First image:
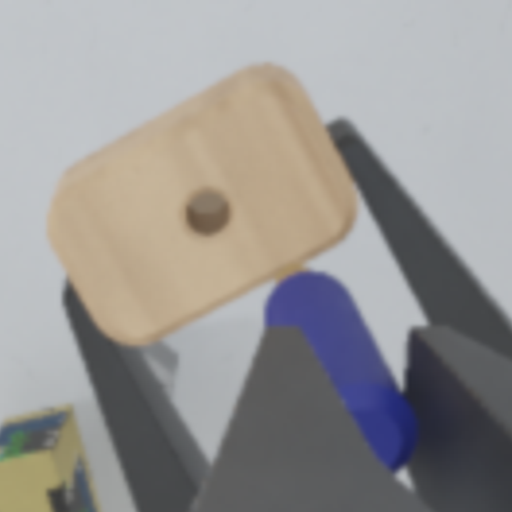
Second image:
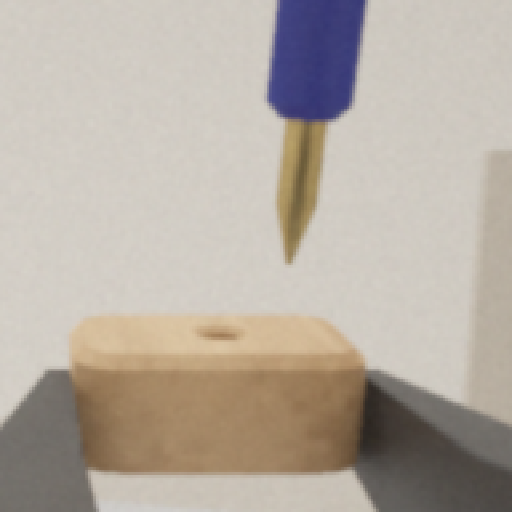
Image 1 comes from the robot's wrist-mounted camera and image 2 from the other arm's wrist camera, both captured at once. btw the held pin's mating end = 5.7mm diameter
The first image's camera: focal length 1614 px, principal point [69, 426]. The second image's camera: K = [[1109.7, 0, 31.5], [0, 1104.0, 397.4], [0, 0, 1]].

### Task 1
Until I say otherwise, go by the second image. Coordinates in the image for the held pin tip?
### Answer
[288, 265]
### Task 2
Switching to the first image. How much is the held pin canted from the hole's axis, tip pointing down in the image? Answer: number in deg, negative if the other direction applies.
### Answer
0
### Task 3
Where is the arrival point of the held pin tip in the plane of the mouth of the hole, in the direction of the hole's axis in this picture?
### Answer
[283, 244]
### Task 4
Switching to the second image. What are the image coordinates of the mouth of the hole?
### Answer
[220, 332]
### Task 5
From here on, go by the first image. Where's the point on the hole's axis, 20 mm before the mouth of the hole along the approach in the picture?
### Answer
[210, 252]
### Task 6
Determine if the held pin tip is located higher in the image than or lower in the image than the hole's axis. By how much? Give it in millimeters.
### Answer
lower, 4.0 mm
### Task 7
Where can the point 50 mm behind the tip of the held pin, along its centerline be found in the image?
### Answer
[342, 392]
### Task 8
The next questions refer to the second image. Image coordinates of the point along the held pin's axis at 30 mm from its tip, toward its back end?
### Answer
[317, 39]
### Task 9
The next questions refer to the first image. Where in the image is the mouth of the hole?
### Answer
[208, 215]
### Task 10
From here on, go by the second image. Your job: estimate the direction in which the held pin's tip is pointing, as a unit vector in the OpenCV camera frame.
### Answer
[-0.05, 0.94, 0.33]
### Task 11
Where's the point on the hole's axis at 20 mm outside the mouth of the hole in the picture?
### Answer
[227, 198]
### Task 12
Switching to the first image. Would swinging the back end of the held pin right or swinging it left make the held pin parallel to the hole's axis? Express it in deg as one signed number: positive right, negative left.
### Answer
-3
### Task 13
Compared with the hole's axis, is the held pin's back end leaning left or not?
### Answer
no
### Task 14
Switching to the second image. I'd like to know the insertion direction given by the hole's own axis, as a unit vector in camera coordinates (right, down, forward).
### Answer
[0.00, 0.95, 0.31]
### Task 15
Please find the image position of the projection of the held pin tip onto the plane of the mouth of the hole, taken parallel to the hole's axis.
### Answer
[282, 348]
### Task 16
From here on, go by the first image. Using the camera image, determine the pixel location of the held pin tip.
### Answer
[288, 267]
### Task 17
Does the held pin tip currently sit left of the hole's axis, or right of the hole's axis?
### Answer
right
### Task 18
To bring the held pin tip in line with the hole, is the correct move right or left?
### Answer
left
